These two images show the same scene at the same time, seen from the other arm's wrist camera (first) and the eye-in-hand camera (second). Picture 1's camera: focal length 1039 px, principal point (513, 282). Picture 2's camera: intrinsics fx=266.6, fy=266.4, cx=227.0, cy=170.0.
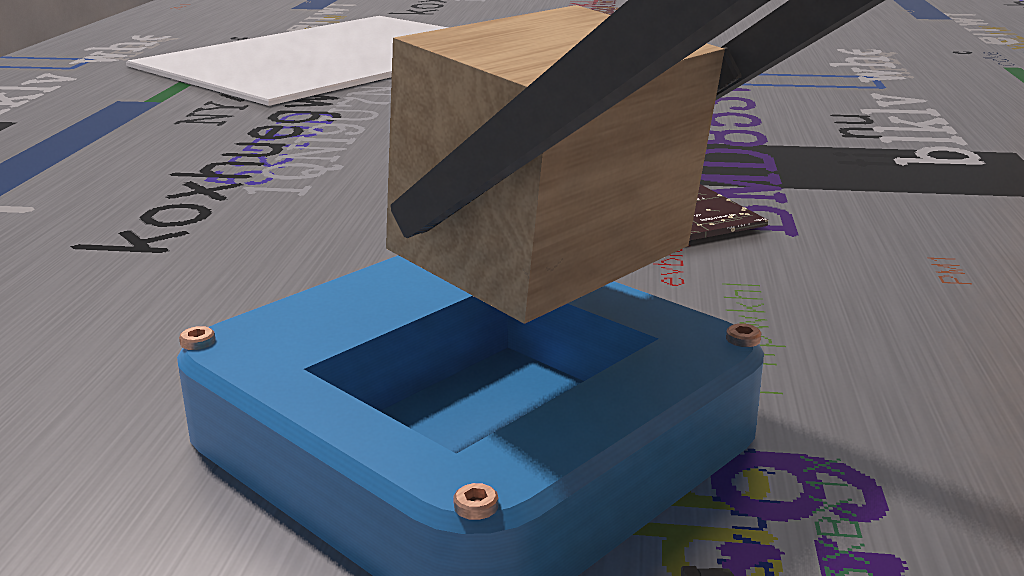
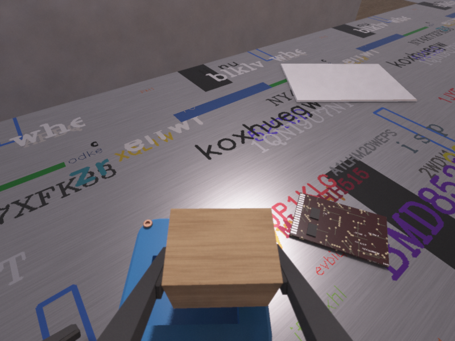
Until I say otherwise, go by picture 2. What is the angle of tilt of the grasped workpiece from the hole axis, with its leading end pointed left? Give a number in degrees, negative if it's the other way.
0
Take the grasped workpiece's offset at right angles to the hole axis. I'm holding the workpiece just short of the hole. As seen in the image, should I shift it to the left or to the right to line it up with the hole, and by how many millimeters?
To the left, 13.9 mm
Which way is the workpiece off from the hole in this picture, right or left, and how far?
Right, 13.9 mm
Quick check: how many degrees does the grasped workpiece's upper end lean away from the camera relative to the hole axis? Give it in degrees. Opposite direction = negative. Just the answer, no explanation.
-7
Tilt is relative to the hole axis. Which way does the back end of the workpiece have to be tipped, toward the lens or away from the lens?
Away from the lens
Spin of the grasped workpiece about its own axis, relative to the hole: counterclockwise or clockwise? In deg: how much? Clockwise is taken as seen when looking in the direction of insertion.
counterclockwise, 1°
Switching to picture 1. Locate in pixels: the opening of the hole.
(485, 353)
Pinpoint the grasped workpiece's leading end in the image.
(541, 247)
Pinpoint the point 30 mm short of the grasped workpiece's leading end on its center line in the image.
(562, 64)
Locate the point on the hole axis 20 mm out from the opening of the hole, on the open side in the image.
(483, 234)
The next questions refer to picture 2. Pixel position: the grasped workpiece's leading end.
(220, 272)
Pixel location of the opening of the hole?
(192, 286)
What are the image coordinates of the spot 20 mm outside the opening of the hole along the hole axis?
(189, 268)
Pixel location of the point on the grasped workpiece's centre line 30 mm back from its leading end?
(221, 246)
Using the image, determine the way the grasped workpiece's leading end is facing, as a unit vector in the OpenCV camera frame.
[-0.04, 0.63, 0.78]
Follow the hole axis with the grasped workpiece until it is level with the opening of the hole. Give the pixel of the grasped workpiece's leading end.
(220, 284)
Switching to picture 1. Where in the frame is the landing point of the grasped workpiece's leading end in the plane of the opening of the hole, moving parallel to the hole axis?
(541, 322)
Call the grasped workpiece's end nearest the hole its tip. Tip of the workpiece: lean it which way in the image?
Right
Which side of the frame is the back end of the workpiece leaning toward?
Right
